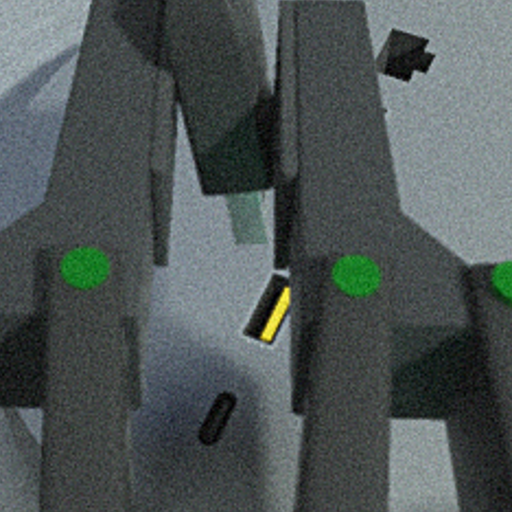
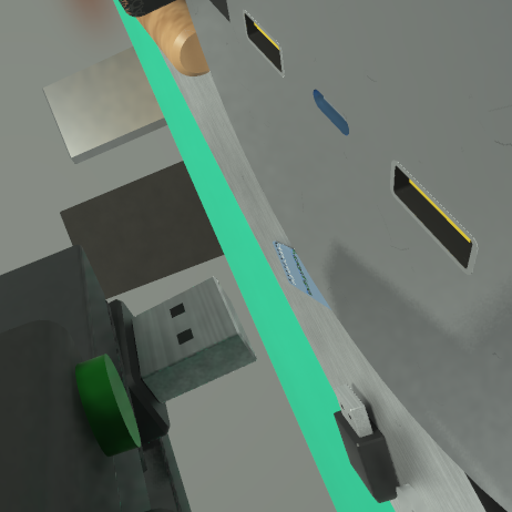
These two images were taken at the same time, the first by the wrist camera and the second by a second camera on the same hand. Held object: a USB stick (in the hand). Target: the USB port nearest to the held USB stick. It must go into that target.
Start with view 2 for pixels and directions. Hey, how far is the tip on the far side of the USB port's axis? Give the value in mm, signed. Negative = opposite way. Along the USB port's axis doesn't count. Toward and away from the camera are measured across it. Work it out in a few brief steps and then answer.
View 2: tip at [234, 315], USB port at [429, 214]
View 1: tip at [253, 212], USB port at [272, 308]
Let g be the gap along the axis, d the offset away from view 2's camera, and s the offset downward in view 2
s ≈ 3.0 mm
In view 2 it looks 21.4 mm out along the axis: 0.92 g + 0.38 d - 0.01 s = 21.4
In view 1 it looks -3.8 mm across the axis (right is positive): -0.64 d - 0.77 s = -3.8
Solving: g = 22.3 mm, d = 2.3 mm
Answer: 2.3
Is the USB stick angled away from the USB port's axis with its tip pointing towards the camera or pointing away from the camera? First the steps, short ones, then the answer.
If it were straight, the USB stick would be seen about 85° from end-on
It's seen about 94° from end-on
Its back end leans 94 - 85 = 9° away from the camera, so its tip points towards the camera
Answer: towards
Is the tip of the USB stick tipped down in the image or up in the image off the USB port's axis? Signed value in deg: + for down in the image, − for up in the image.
-6
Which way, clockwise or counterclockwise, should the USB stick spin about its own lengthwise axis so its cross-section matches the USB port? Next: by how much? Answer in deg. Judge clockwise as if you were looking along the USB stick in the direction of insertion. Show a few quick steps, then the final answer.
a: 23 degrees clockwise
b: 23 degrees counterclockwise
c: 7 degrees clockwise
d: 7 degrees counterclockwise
Across its tip, its midline runs from [225, 301] to [243, 328]
Matched to the USB port, that would run from [228, 306] to [241, 323]
So it's rolled about 23° counterclockwise
Answer: a
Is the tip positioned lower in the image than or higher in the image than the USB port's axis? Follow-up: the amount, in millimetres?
3.0 mm lower
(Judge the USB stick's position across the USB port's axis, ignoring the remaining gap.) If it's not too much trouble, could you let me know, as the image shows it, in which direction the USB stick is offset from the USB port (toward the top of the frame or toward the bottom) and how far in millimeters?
Toward the bottom of the frame, 3.0 mm
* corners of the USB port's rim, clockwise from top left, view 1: [273, 272], [302, 283], [271, 346], [241, 334]
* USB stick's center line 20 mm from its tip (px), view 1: [229, 101]
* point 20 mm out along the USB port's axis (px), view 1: [280, 223]
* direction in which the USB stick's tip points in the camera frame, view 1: [0.16, 0.72, 0.68]
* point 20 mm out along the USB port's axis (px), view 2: [244, 282]
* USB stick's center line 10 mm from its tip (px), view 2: [158, 351]
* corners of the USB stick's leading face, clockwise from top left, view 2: [214, 274], [231, 300], [258, 361], [239, 332]
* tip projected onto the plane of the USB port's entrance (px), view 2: [434, 243]
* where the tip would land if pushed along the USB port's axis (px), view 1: [247, 306]
